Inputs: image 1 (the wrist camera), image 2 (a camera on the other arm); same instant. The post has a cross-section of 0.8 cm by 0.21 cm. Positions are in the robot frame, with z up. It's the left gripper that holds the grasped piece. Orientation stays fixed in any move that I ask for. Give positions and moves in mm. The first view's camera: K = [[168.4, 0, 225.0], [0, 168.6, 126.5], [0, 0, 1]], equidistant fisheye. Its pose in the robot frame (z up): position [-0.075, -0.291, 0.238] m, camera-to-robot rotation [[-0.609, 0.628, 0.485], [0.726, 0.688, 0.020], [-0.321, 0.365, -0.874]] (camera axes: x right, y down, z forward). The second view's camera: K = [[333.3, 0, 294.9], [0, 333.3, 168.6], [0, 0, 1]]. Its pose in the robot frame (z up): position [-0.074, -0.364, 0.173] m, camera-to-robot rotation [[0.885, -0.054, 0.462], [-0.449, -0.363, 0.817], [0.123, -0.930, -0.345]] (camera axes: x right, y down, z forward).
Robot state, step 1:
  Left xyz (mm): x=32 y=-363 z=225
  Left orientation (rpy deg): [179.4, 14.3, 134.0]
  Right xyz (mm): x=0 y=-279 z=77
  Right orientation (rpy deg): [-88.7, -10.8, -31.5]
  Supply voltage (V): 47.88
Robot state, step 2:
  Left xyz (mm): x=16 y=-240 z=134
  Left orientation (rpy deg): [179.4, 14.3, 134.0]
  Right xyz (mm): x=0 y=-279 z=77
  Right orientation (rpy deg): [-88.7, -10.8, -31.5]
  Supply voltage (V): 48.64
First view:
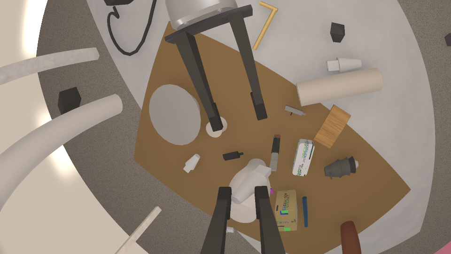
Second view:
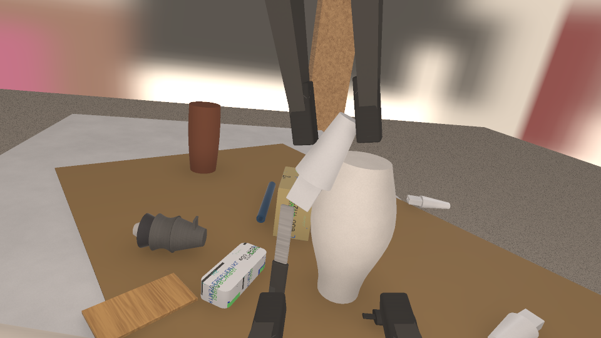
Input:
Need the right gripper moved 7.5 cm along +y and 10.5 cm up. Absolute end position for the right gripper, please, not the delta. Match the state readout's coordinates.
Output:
x=0 y=-204 z=182
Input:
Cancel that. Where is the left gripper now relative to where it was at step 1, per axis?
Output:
x=-16 y=123 z=-91
